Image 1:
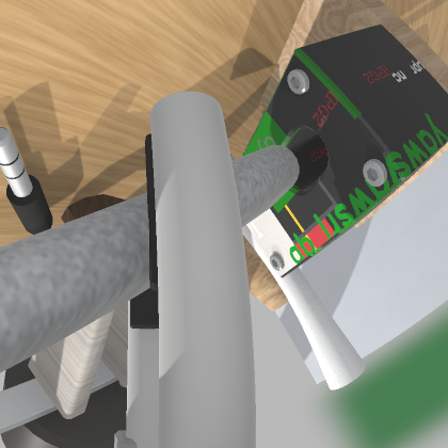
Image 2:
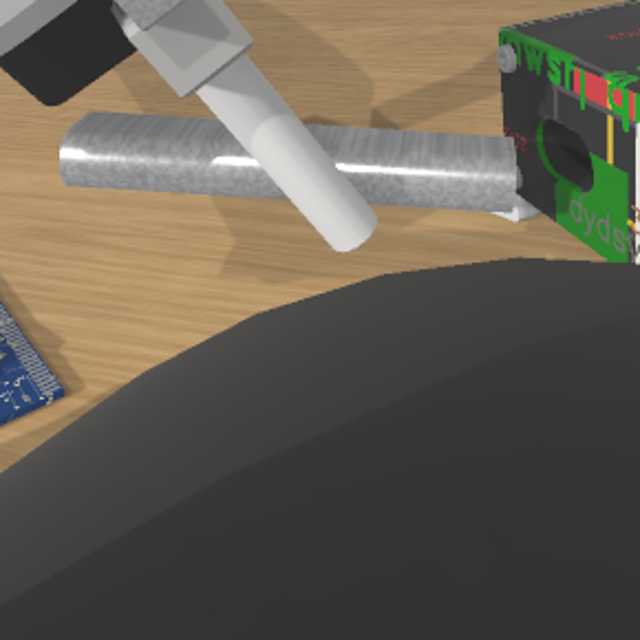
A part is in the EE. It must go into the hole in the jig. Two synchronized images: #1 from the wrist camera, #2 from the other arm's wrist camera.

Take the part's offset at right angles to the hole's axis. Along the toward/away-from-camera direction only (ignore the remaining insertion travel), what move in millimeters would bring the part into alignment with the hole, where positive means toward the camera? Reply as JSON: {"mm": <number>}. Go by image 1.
{"mm": 1.1}
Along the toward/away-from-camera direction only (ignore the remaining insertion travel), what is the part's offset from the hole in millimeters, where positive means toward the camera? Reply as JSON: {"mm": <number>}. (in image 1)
{"mm": -1.1}
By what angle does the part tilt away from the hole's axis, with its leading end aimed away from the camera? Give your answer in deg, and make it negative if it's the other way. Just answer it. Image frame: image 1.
28
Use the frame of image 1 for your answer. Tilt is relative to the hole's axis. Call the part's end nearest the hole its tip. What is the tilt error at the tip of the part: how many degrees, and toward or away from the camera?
28° away from the camera
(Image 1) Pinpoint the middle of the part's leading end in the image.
(267, 179)
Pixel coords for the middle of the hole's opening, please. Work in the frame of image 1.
(300, 161)
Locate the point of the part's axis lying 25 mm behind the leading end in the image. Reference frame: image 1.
(219, 205)
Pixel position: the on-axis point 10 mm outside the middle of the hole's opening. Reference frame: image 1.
(274, 175)
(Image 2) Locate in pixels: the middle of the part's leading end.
(512, 174)
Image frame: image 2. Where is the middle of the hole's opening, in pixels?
(560, 155)
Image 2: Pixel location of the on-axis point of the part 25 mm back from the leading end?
(386, 166)
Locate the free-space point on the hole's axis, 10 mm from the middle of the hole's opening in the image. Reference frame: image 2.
(518, 167)
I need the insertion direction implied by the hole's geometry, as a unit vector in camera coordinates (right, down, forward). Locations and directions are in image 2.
[0.89, -0.23, 0.39]
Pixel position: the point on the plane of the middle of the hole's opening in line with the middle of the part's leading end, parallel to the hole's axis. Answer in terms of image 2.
(563, 159)
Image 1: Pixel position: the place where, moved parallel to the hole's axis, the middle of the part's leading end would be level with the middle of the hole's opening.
(297, 162)
